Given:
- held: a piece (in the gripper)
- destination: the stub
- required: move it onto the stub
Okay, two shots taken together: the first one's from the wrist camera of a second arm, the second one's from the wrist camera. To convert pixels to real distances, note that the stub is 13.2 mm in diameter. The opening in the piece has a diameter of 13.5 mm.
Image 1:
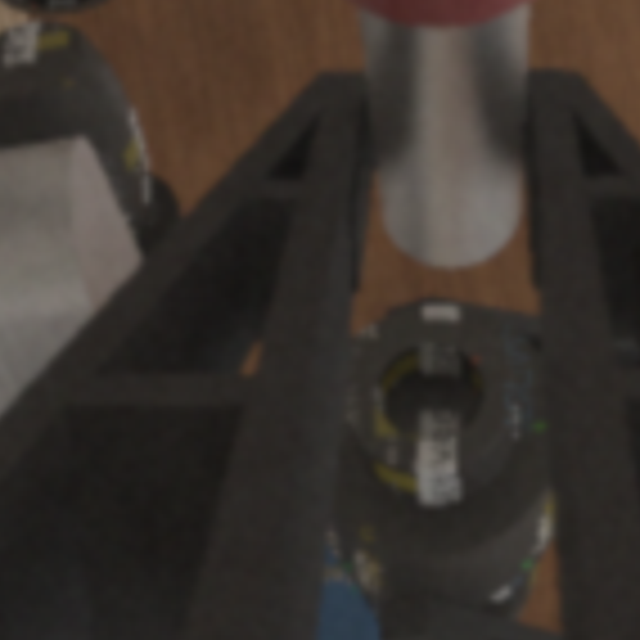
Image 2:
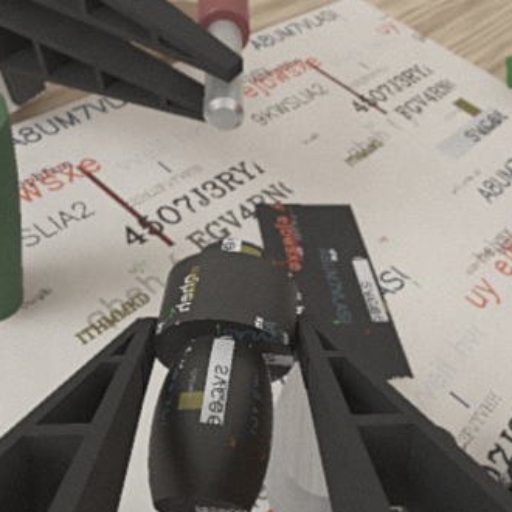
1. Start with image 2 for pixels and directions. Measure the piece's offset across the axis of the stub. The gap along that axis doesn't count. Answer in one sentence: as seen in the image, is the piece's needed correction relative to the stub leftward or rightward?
Its needed correction is leftward.
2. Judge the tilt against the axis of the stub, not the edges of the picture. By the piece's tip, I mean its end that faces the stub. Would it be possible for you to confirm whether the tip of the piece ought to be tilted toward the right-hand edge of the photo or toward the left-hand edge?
It ought to be tilted toward the left-hand edge.
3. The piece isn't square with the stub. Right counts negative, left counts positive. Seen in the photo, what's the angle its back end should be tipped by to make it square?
-7.2°
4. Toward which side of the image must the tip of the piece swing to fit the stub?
Left
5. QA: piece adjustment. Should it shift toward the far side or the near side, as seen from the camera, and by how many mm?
Near side, 3.4 mm
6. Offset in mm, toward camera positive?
-3.4 mm
